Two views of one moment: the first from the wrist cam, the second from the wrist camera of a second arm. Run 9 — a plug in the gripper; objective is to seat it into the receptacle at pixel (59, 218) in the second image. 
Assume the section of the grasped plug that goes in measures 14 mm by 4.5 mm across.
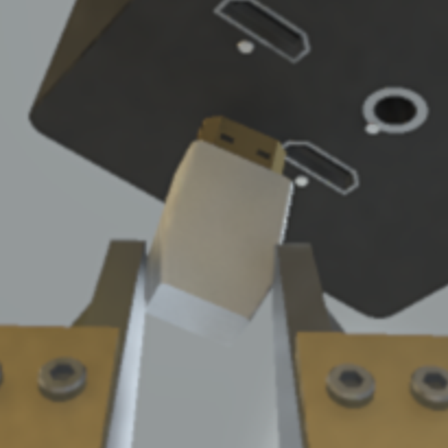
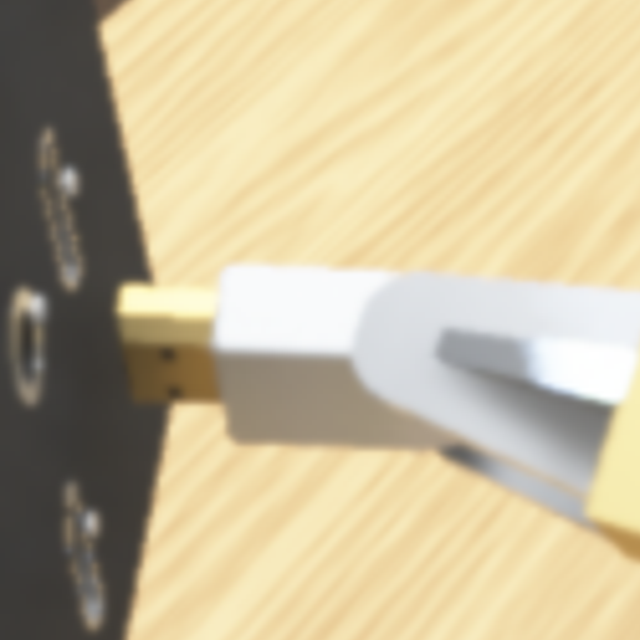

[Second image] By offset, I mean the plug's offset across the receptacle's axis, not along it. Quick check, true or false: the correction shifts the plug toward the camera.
True
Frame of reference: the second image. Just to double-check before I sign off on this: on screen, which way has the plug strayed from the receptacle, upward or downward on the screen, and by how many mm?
Downward, 12.2 mm
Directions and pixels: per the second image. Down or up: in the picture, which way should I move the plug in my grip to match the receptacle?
up
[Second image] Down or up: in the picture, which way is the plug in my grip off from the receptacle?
down
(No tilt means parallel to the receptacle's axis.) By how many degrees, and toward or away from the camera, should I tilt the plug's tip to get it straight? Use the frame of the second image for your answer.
3 degrees, away from the camera.
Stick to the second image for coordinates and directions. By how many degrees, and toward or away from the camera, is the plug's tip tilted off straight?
3 degrees, toward the camera.
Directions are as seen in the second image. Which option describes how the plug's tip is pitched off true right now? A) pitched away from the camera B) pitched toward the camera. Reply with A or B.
B
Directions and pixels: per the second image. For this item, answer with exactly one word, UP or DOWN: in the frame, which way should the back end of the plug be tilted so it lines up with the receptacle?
UP
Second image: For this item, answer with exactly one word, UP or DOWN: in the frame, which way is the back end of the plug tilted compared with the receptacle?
DOWN
